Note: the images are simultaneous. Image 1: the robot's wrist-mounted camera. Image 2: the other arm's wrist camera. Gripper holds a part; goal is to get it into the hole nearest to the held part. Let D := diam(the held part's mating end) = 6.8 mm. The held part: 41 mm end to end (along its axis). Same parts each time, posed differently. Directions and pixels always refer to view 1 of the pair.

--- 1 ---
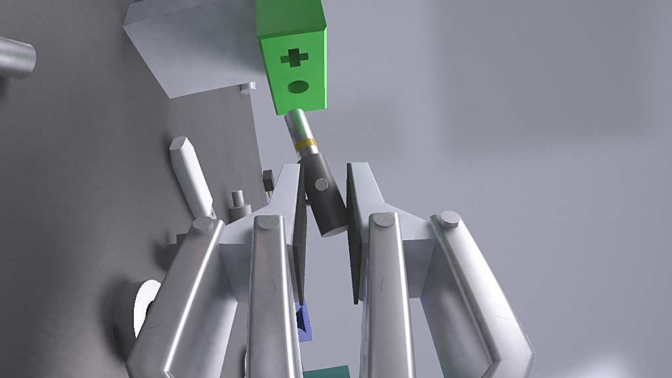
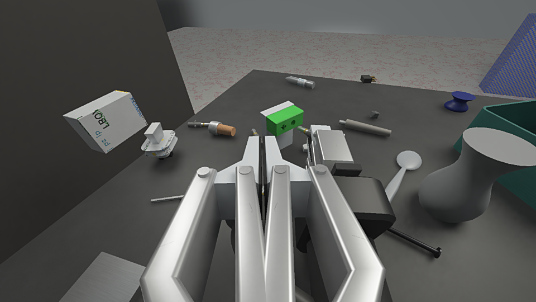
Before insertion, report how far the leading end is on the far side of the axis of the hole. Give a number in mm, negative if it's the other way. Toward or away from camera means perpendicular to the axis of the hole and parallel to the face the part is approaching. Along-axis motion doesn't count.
0
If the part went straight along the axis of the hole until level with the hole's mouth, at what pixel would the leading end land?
(290, 88)
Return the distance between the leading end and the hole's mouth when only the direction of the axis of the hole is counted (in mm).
11 mm

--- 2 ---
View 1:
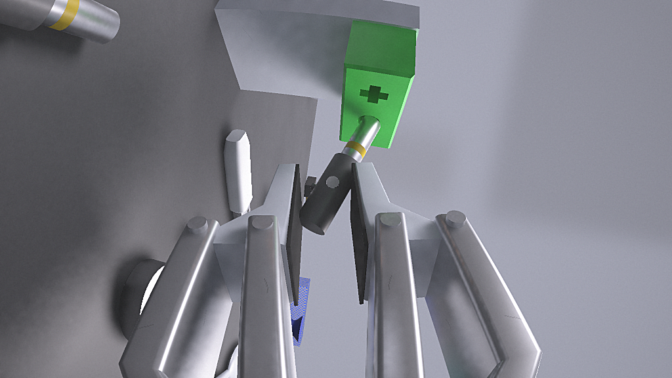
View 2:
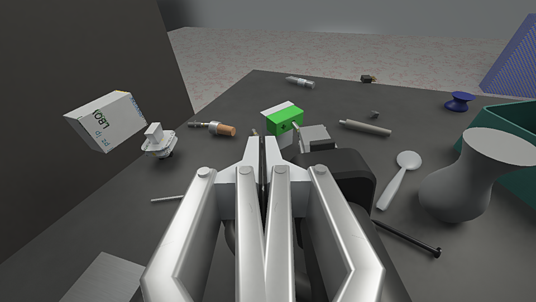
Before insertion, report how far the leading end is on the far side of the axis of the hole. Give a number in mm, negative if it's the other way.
-2
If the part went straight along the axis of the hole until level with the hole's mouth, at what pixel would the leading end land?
(372, 119)
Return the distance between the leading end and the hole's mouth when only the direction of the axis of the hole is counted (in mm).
1 mm

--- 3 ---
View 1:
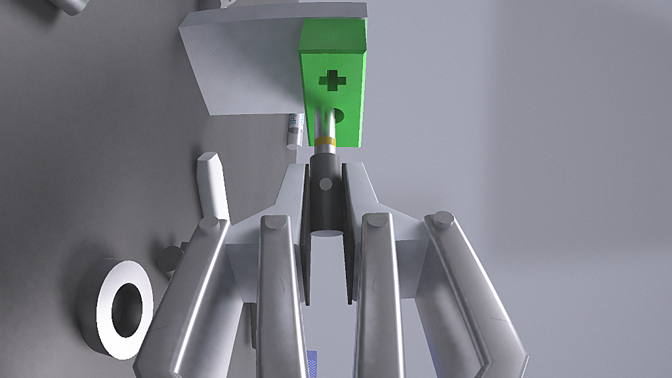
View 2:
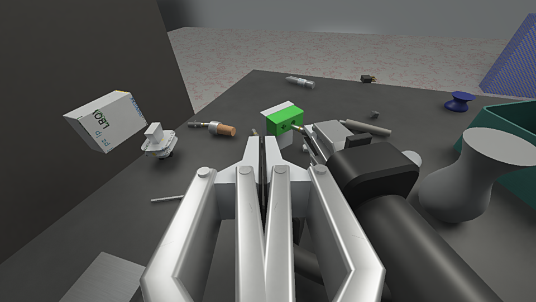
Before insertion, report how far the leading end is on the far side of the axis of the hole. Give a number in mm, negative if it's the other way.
-4
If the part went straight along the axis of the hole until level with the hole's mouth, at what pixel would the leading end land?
(324, 107)
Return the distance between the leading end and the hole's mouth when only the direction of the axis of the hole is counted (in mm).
2 mm
